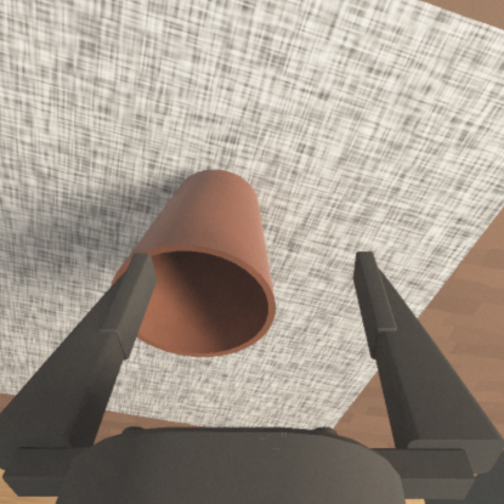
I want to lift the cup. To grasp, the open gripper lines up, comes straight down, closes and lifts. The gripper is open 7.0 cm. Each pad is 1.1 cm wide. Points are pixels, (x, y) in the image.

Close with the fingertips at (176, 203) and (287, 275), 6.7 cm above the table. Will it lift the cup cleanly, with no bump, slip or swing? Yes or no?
No
